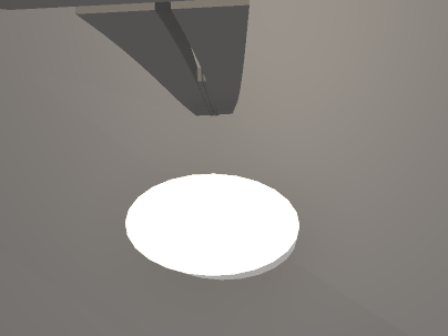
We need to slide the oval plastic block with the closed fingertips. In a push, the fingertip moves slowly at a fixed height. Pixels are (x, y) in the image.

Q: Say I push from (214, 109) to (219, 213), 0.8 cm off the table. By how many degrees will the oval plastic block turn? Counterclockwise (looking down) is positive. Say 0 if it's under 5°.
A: 0
